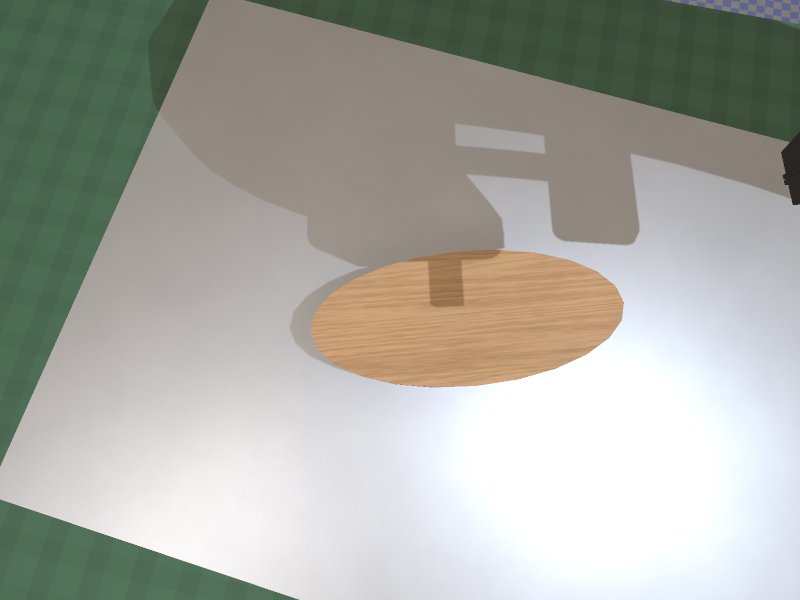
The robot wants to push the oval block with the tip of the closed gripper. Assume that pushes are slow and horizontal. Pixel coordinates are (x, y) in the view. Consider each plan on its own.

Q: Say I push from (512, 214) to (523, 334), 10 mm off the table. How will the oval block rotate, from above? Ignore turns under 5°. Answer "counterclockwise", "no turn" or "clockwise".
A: clockwise

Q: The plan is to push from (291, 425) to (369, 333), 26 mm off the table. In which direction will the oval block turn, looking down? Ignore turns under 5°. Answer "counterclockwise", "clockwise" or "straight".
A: clockwise

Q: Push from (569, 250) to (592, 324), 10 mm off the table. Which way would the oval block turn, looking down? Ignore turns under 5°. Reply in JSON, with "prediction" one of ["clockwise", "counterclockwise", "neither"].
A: {"prediction": "clockwise"}

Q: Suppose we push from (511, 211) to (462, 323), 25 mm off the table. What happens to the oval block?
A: It slides along with almost no turn.

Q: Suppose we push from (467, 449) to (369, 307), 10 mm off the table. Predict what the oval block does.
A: It slides, and turns clockwise by about 35° (seen from above).

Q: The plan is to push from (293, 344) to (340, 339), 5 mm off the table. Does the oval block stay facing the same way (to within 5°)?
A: Yes.
